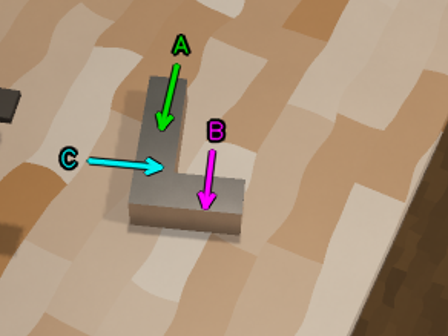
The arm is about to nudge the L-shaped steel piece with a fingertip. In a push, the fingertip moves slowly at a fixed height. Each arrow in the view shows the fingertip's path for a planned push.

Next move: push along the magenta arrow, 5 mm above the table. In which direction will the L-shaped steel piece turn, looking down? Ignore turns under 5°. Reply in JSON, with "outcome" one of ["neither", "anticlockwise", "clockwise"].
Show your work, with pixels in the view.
The push goes from (212, 151) to (205, 206).
In the view, it goes mostly down.
The center of mass is at (173, 166). Projected to the push's height, it's at (174, 174).
The push's line passes right of the center of mass.
Pushing down, right of the center of mass, turns it clockwise.
Answer: {"outcome": "clockwise"}
